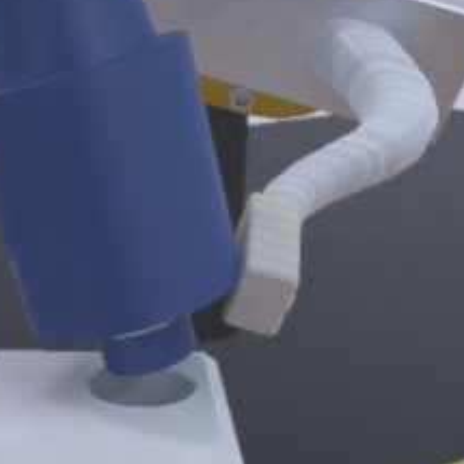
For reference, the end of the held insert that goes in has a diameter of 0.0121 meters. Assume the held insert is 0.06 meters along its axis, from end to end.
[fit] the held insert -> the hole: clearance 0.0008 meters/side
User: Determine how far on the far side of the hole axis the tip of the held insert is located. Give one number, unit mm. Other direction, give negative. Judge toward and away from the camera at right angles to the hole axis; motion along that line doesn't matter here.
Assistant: -1

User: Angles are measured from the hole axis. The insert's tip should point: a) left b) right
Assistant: a

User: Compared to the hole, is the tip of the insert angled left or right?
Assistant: Right.

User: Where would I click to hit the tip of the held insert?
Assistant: (151, 356)

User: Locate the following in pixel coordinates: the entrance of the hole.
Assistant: (140, 384)

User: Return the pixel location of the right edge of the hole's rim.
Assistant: (193, 385)

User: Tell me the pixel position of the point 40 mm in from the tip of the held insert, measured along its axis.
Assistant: (63, 32)

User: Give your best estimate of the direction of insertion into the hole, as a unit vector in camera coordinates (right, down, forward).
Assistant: [0.00, 0.89, 0.46]

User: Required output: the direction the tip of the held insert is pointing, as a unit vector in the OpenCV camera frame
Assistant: [0.27, 0.87, 0.41]

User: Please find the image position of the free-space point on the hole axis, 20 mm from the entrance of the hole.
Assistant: (144, 233)

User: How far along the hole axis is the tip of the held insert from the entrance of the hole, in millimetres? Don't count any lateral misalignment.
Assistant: 4 mm

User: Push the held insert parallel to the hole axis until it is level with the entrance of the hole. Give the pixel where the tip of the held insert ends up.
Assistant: (150, 387)

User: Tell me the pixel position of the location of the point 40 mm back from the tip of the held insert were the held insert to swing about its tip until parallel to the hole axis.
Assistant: (161, 18)

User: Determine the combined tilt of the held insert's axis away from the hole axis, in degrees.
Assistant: 16 degrees
